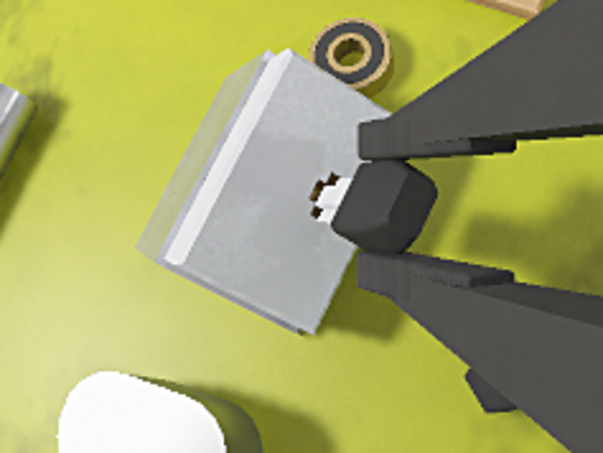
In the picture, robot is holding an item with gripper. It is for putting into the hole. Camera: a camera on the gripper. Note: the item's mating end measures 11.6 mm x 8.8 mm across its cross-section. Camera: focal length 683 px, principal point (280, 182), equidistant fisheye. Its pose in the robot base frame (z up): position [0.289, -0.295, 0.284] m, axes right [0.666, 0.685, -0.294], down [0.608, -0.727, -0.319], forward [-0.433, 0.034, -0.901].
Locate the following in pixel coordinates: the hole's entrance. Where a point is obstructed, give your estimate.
(332, 200)
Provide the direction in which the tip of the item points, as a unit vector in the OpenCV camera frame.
[-0.32, 0.04, 0.95]
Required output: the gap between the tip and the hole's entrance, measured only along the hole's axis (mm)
6.4 mm
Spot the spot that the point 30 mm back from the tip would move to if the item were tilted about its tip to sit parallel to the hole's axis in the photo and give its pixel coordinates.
(398, 209)
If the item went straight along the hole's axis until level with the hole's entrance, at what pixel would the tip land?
(328, 206)
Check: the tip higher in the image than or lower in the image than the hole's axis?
lower
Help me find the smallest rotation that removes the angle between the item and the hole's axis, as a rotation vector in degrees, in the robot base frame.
[1, 1, -1]
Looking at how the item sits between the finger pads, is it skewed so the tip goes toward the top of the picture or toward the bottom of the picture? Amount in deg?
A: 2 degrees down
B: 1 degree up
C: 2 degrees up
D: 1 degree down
A
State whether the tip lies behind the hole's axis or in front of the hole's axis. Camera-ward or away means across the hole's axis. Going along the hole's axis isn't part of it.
in front
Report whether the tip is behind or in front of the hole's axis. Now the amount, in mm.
in front, 1.1 mm
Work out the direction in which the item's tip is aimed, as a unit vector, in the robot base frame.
[-0.60, -0.22, -0.77]
